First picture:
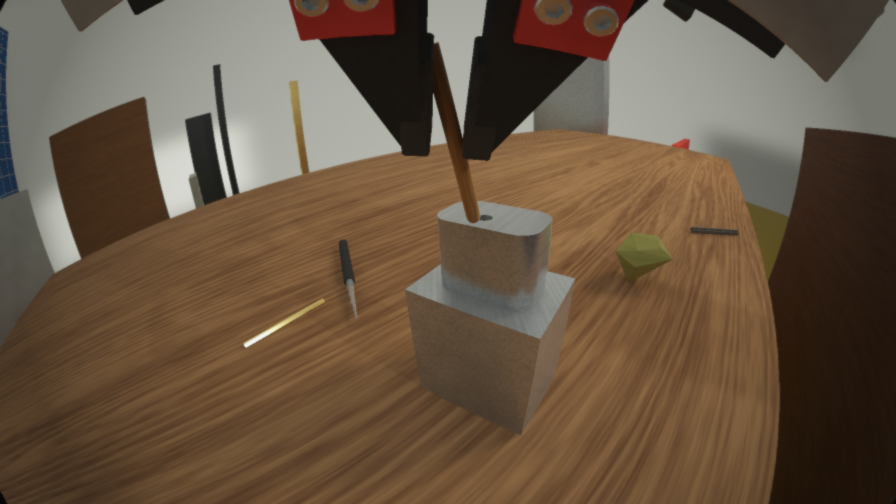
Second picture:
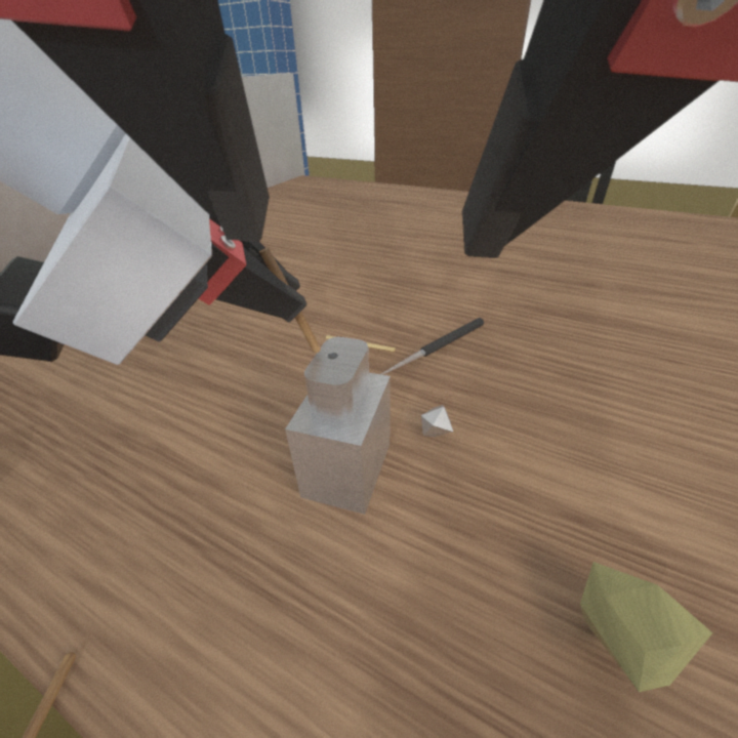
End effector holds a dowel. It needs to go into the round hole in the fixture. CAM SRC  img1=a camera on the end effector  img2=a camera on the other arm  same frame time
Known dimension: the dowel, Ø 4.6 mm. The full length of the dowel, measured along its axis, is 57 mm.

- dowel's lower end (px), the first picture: (474, 221)
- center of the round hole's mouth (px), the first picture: (484, 217)
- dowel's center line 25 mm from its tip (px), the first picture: (458, 154)
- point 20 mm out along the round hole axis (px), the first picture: (483, 160)
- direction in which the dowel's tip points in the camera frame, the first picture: [0.23, 0.70, 0.68]
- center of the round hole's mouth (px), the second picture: (332, 355)
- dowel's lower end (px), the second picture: (318, 352)
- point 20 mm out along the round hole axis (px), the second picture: (329, 322)
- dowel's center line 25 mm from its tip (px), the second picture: (296, 310)
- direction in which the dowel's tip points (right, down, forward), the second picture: [0.36, 0.79, 0.50]
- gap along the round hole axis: 1.3 mm
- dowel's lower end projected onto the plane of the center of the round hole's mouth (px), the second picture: (318, 354)
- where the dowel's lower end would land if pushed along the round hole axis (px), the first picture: (474, 225)
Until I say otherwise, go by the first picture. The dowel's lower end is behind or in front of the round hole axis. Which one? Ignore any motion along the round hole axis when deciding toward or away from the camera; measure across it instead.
in front
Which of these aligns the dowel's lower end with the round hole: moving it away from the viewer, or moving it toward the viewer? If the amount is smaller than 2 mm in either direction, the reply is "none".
away
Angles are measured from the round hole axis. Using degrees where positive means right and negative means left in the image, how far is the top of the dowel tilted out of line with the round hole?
-9°
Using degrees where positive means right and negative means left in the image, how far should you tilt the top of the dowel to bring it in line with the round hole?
9°
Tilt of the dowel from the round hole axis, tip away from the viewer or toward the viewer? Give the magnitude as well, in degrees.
18° away
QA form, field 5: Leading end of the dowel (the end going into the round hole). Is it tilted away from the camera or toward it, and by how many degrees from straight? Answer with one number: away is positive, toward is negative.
18°
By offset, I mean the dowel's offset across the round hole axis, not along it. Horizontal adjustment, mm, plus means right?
3.3 mm
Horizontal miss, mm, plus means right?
-3.3 mm
